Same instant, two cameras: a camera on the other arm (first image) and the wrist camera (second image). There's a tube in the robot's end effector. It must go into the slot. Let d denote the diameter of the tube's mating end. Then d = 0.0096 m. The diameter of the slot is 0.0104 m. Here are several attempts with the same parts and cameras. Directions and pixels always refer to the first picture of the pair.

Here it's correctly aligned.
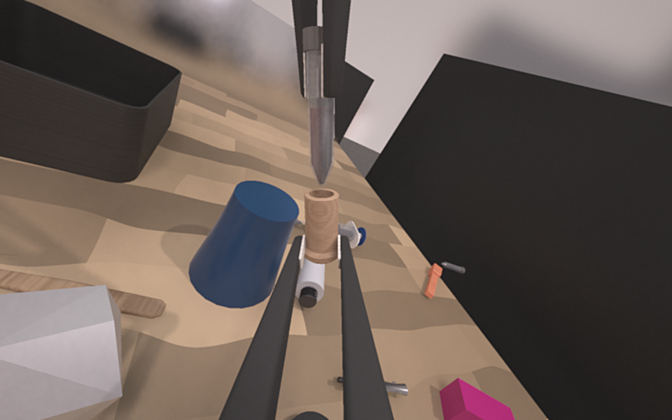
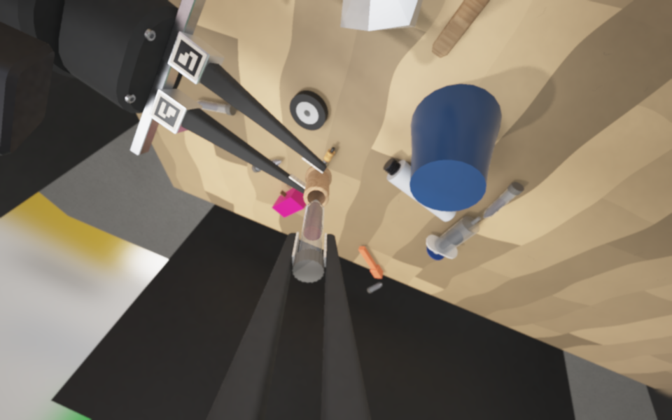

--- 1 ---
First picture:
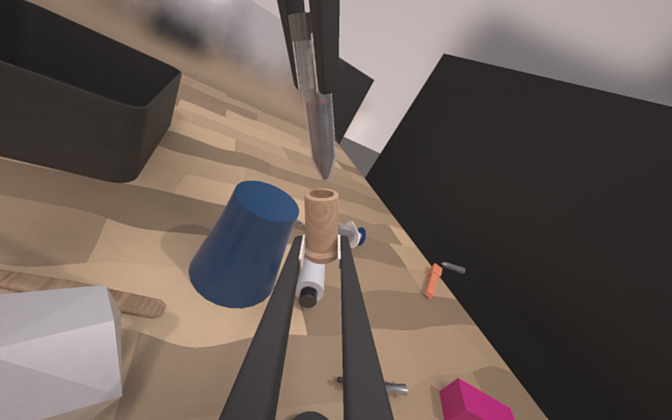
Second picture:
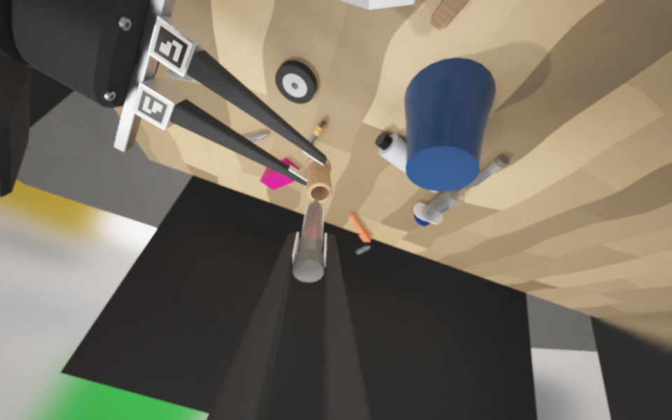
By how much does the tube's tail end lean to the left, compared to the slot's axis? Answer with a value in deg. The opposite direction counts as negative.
5

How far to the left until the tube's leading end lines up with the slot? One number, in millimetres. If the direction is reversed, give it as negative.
1.7

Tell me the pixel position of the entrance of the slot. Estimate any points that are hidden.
(321, 193)

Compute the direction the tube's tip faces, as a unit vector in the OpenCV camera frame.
[0.07, 0.84, 0.54]

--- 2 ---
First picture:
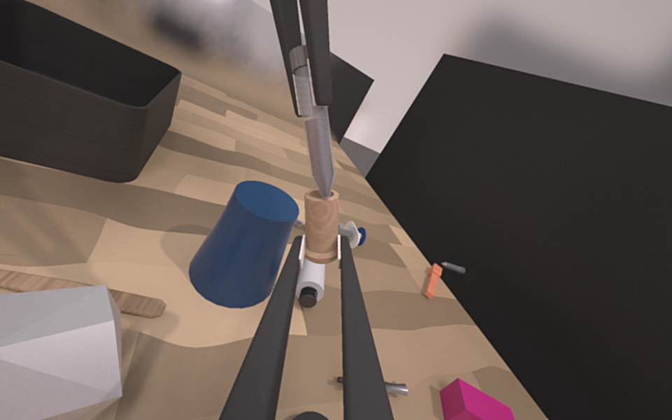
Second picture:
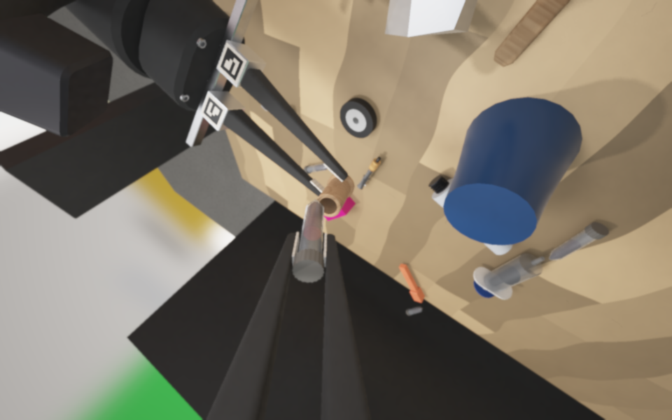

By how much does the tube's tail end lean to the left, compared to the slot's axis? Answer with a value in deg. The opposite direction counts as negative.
8

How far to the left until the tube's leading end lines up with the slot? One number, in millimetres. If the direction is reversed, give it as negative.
2.0

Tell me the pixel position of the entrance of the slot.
(321, 193)

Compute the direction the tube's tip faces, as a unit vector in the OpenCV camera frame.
[0.13, 0.98, 0.16]

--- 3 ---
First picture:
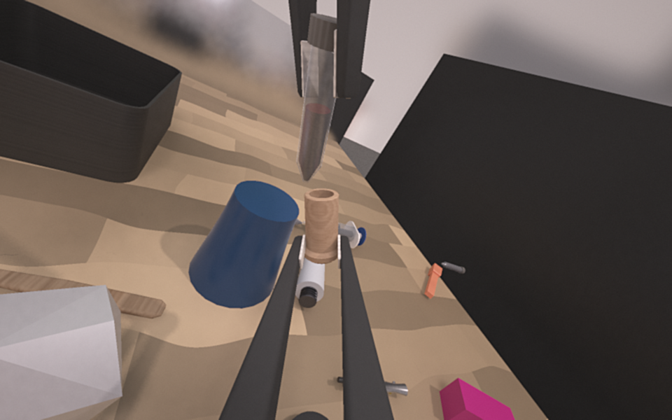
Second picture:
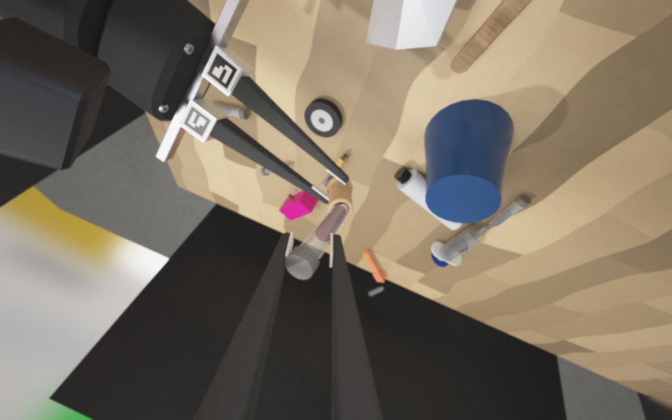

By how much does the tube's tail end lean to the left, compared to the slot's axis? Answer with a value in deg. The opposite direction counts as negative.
-10

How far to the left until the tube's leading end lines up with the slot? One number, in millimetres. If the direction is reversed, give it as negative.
-6.3

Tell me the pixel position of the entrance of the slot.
(321, 193)

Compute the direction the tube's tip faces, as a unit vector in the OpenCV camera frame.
[-0.21, 0.72, 0.66]
